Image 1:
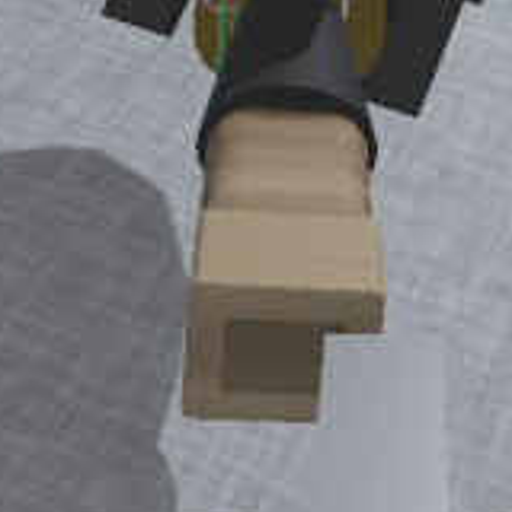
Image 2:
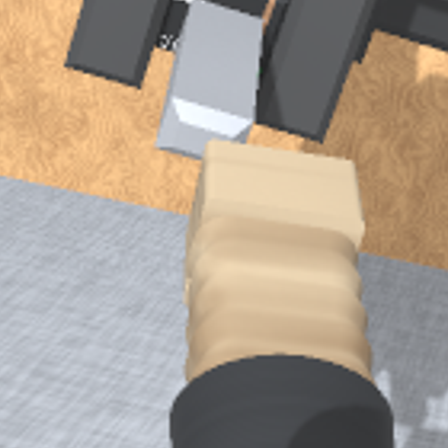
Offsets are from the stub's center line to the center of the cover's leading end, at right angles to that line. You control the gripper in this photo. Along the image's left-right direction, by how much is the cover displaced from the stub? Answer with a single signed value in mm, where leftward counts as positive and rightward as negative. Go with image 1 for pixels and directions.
+8.5 mm

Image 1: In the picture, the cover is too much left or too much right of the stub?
Too much left

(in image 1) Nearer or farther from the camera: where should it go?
nearer

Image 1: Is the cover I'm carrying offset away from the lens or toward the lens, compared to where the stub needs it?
It's offset away from the lens.

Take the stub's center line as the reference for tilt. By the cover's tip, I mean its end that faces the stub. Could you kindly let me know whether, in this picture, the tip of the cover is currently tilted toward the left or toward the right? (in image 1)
The tip is tilted toward the right.

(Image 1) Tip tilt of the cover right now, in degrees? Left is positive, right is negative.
-4°

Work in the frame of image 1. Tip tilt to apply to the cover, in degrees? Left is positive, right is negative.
+4°
